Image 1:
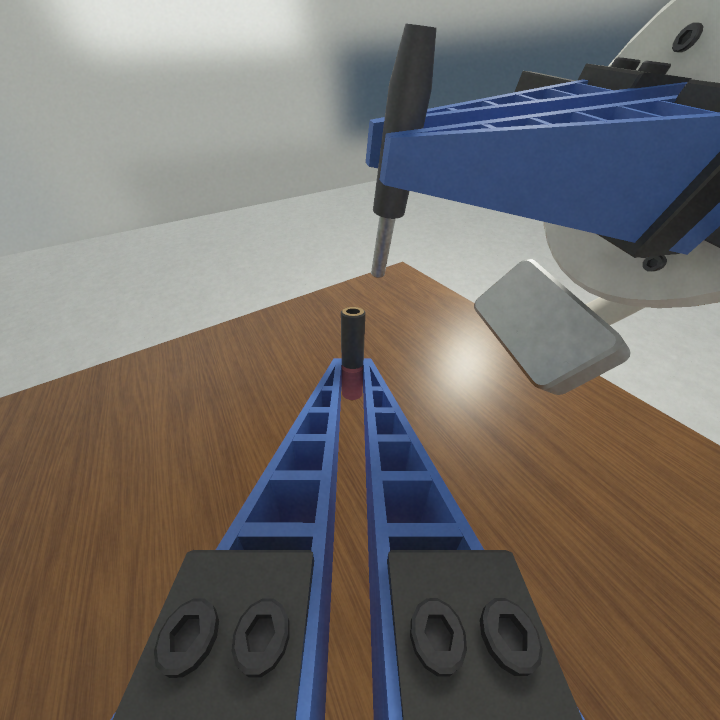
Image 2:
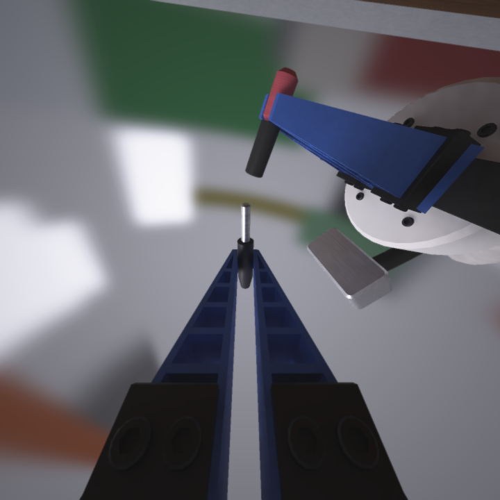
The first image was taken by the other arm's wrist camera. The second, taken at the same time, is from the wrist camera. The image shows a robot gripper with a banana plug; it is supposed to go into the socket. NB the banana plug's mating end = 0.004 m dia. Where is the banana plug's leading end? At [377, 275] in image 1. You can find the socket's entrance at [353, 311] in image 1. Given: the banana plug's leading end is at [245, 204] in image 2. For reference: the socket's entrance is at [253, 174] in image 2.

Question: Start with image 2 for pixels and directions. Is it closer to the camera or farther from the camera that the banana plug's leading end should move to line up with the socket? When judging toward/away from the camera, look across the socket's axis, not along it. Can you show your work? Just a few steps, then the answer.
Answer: Image 2: tip at [245, 204], socket at [253, 174]
Image 1: tip at [377, 275], socket at [353, 311]
Let g be the gap along the axis, d the offset away from image 2's camera, and s the offset to the right in image 2
s ≈ 1.0 mm
In image 2 it looks 11.8 mm out along the axis: 0.98 g - 0.17 d = 11.8
In image 1 it looks 7.0 mm across the axis (right is positive): -0.93 d + 0.37 s = 7.0
Solving: g = 10.8 mm, d = -7.1 mm
So: farther
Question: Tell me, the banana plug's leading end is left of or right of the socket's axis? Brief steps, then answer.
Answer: Tip at [245, 204], socket at [253, 174]
Gap along the axis ≈ 10.8 mm
Pushed straight in, it lands at [254, 178]
Its miss has a component of 2.6 px right
Scale that way ≈ 2.5 px/mm
Offset = 2.6 / 2.5 = 1.0 mm
So: right
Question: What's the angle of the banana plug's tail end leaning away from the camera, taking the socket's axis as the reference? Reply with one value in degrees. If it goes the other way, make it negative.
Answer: +3
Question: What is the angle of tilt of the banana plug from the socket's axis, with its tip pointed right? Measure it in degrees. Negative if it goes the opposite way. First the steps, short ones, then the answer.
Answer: Tip at [245, 204]
30 mm back along its center line: [245, 261]
If it were straight, that would be at [226, 259]
The difference has a component of 19.1 px right
At about 2.01 px/mm, that's 19.1 / 2.01 = 9.5 mm
Its tail end leans asin(9.5 / 30) = 18° that way, so its tip points left
So: -18
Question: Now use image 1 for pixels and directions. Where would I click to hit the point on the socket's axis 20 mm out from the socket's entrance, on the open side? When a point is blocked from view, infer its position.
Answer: [353, 242]
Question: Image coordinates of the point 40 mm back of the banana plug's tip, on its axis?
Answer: [410, 83]
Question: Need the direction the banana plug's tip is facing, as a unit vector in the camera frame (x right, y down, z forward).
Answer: [-0.09, 0.64, 0.77]
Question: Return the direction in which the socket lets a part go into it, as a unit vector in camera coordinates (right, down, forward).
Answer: [-0.02, 0.85, 0.53]
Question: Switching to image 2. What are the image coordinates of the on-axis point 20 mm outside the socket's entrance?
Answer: [238, 216]
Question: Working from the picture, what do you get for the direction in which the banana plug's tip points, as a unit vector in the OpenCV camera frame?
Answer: [0.01, -0.84, -0.54]
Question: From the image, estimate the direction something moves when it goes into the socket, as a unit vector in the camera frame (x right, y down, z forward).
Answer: [0.33, -0.81, -0.49]
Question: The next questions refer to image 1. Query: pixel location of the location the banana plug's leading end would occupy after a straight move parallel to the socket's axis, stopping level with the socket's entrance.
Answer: [375, 309]
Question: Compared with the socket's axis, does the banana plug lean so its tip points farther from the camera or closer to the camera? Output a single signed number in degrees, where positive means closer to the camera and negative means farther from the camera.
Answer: -18
